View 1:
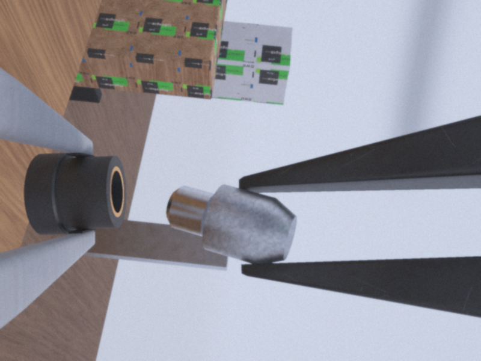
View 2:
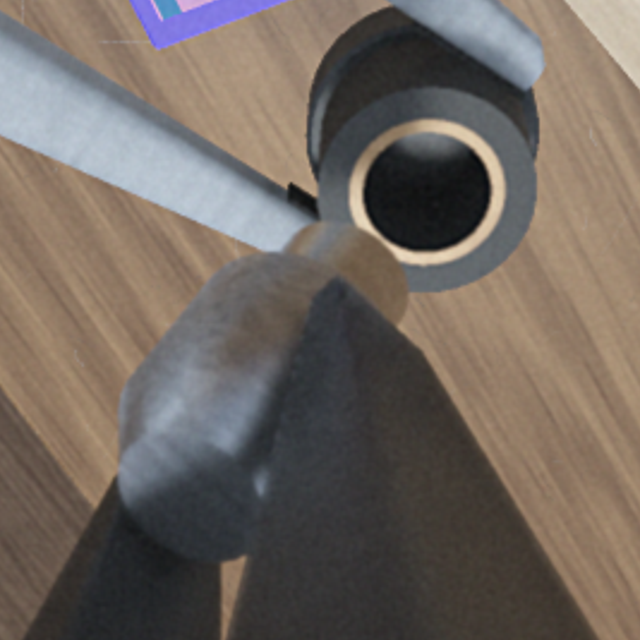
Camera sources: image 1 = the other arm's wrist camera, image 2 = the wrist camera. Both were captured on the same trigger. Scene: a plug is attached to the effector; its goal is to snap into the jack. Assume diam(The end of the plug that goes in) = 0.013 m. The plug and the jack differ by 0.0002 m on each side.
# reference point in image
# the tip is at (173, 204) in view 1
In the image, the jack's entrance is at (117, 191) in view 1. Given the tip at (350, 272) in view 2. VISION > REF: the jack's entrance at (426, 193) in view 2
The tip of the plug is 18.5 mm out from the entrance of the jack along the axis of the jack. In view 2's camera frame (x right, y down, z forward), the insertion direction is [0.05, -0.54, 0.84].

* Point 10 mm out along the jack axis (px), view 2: (430, 233)
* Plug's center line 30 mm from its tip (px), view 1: (268, 231)
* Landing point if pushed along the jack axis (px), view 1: (111, 207)
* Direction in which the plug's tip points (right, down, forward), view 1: [-0.94, -0.24, 0.26]
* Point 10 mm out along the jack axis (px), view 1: (148, 190)
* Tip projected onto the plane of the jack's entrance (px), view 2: (350, 195)
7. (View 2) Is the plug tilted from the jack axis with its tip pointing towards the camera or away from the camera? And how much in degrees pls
Towards, 5 deg
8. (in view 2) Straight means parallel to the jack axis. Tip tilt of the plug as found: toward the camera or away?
As found, the tip is tilted 5° toward the camera.
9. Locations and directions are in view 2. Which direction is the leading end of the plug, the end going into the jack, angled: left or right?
right
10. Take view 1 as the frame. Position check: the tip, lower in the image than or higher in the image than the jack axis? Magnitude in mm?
Lower, 4.6 mm
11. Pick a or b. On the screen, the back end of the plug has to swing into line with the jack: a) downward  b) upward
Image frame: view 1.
b
